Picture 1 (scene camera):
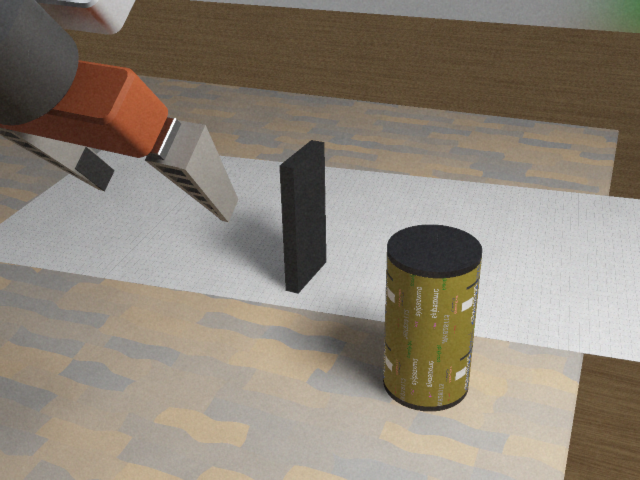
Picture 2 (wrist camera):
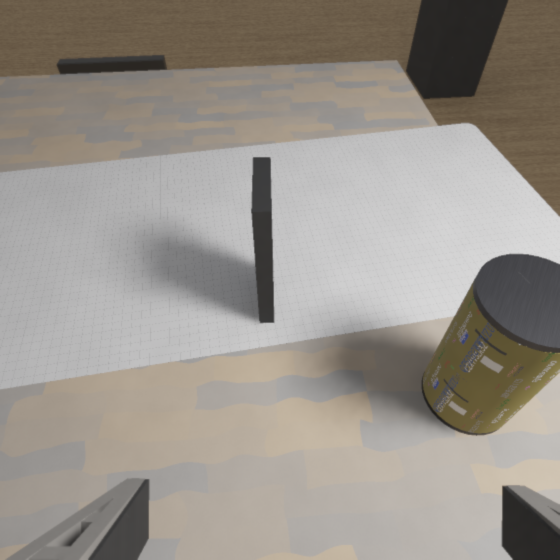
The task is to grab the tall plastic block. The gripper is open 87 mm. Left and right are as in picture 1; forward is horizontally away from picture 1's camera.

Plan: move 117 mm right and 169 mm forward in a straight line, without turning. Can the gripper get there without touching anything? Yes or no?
Yes
